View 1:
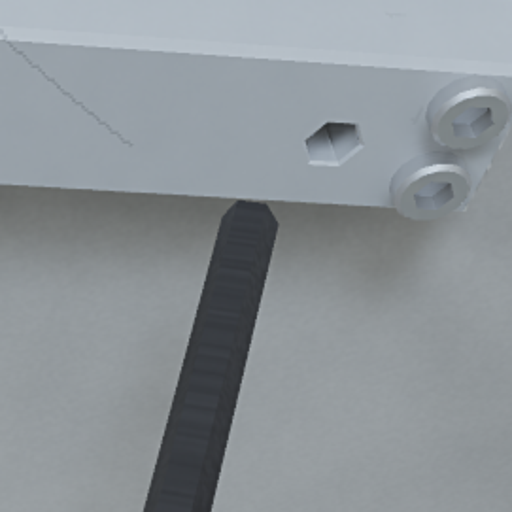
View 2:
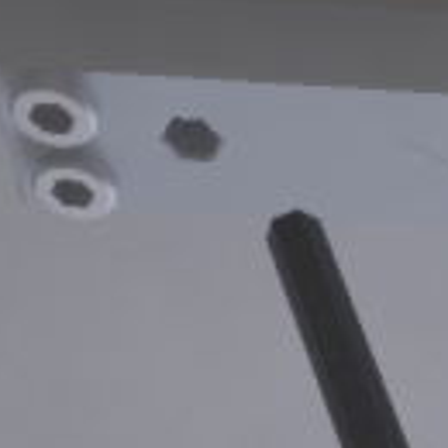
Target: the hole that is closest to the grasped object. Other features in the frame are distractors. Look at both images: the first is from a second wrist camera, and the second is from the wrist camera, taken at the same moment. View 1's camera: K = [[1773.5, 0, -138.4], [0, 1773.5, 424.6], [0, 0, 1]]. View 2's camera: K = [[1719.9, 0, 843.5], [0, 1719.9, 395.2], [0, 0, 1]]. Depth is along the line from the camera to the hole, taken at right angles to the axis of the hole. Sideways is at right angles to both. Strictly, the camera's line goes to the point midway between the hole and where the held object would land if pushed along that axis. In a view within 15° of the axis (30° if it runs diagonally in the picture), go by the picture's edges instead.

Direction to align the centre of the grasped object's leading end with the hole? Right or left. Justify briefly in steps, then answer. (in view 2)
Tip at [292, 227], hole at [190, 139]
Gap along the axis ≈ 9.6 mm
Pushed straight in, it lands at [307, 145]
Its miss has a component of 115.2 px right
Scale that way ≈ 12.73 px/mm
Offset = 115.2 / 12.73 = 9.0 mm
=> left

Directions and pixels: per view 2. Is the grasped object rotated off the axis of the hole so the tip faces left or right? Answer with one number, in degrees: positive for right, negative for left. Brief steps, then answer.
Tip at [292, 227]
20 mm back along its center line: [359, 407]
If it were straight, that would be at [255, 421]
The difference has a component of 98.3 px right
At about 14.14 px/mm, that's 98.3 / 14.14 = 7.0 mm
Its rear end leans asin(7.0 / 20) = 20° that way, so its tip points left
=> -20

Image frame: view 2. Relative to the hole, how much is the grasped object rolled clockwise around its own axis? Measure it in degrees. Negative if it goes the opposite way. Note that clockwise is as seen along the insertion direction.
-14
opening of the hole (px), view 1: [333, 144]
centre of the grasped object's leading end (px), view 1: [250, 218]
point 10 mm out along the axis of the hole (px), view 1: [362, 227]
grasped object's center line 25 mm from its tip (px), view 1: [194, 442]
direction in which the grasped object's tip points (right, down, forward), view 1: [0.30, -0.72, 0.63]
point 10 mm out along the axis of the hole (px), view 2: [169, 225]
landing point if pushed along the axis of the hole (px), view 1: [227, 138]

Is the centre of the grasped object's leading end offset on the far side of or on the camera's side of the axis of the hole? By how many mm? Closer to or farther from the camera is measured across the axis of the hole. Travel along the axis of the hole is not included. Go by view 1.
camera's side, 4.8 mm

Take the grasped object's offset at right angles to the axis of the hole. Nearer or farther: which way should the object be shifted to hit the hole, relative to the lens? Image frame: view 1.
Farther
